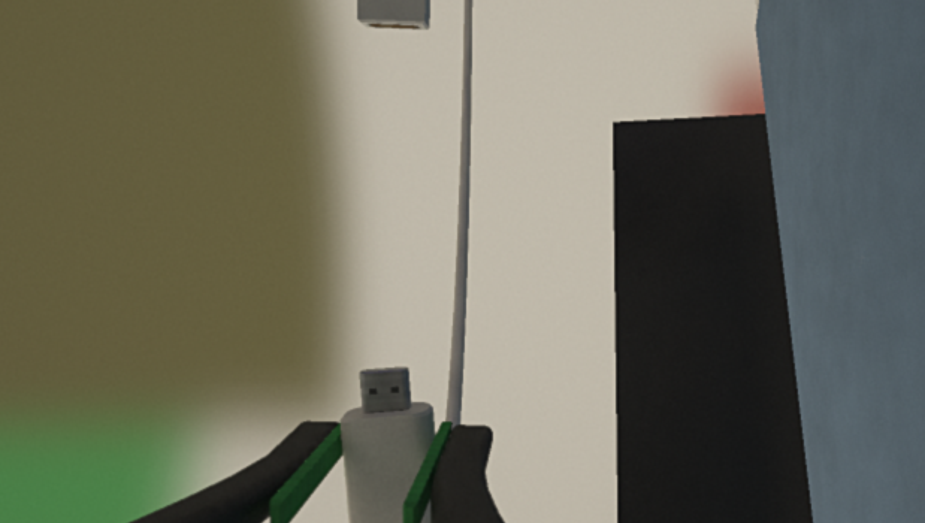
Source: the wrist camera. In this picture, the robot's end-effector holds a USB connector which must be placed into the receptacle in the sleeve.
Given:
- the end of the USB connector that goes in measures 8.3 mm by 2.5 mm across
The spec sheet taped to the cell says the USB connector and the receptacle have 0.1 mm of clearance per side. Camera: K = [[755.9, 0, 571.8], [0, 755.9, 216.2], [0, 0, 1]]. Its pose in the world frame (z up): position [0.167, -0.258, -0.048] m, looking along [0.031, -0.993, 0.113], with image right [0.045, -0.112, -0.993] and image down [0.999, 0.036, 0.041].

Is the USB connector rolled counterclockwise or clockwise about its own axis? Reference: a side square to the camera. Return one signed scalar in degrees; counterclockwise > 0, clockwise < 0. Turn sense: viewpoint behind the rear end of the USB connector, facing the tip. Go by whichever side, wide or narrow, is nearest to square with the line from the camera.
+13
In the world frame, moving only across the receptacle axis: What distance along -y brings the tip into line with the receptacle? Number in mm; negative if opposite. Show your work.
Move right ≈ 0.4 mm, along [0.07, -0.34, -0.94]
Move farther from the camera ≈ 1.4 mm, along [-0.03, -0.94, 0.34]
y: 0.4 × -0.34 + 1.4 × -0.94 = -1.5 mm
So: +1.5
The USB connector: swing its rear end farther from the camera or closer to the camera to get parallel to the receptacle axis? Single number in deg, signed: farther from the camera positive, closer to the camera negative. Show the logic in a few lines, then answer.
If it were straight, the USB connector would be seen about 104° from end-on
It's seen about 102° from end-on
Its rear end leans 104 - 102 = 2° closer to the camera, so its tip points farther from the camera
So: +2
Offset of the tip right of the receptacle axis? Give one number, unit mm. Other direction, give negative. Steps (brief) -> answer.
Tip at (384, 369), receptacle at (394, 26)
Gap along the axis ≈ 57.8 mm
Pushed straight in, it lands at (391, 24)
Its miss has a component of 2.2 px left
Scale that way ≈ 6.17 px/mm
Offset = 2.2 / 6.17 = 0.4 mm
So: -0.4
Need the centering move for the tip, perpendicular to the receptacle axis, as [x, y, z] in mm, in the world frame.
[0.0, -1.5, 0.2]
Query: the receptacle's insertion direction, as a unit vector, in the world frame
[-1.00, 0.00, -0.08]
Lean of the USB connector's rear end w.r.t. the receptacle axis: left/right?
right
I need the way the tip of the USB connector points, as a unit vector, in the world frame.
[-1.00, 0.00, 0.03]
